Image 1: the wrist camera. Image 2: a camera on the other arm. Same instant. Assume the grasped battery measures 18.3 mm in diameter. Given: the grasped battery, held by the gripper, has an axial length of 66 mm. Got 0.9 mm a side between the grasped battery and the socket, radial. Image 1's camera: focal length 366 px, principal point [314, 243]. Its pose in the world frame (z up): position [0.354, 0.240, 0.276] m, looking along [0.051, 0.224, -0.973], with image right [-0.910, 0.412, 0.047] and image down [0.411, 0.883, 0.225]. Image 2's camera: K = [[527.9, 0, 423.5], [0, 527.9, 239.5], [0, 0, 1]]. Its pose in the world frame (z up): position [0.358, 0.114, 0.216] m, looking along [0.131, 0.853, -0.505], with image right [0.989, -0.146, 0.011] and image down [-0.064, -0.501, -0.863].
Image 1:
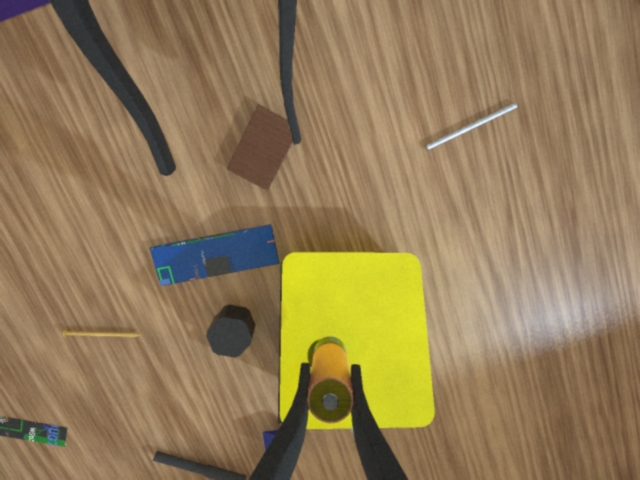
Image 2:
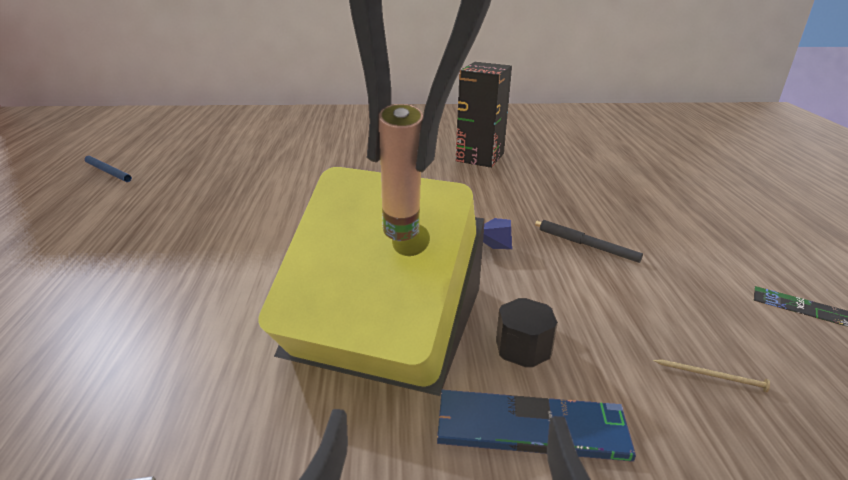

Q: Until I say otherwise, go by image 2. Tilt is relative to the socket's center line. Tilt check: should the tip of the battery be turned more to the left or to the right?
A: right
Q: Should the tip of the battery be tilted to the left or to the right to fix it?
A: The tip should be tilted to the right.
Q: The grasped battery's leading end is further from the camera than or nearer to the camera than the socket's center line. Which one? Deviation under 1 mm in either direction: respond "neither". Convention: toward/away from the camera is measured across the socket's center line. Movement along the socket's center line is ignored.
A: neither
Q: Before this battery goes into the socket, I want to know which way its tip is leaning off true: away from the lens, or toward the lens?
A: Toward the lens
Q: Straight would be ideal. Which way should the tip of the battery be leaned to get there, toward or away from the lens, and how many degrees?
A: Away from the lens, 12°
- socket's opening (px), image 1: [324, 355]
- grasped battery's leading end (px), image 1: [330, 352]
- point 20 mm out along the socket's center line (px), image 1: [326, 355]
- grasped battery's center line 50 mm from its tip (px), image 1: [330, 385]
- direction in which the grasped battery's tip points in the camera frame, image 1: [0.04, 0.00, 1.00]
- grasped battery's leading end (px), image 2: [400, 228]
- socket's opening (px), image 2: [410, 239]
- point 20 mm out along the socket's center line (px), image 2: [404, 218]
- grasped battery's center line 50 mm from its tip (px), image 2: [401, 145]
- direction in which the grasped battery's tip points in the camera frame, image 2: [-0.03, 0.71, 0.70]
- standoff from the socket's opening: 12.9 mm
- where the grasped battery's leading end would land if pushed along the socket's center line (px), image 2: [405, 241]
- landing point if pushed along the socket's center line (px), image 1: [328, 352]
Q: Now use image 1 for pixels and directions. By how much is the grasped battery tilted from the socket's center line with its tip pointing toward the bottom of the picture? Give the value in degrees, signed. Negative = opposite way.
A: -17
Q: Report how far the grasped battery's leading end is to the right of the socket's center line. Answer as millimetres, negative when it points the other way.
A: 2.5
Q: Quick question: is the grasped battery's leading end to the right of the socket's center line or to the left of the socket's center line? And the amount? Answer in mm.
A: right, 2.5 mm
